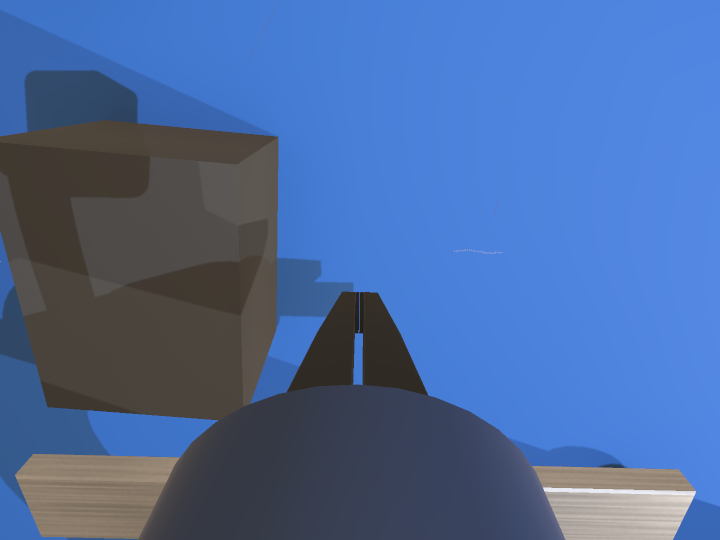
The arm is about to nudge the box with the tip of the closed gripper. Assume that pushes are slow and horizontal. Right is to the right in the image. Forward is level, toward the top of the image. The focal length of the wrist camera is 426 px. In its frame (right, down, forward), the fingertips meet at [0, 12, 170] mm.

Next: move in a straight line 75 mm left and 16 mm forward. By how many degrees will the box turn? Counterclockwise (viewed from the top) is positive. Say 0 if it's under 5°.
9

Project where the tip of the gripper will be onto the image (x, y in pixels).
[164, 261]
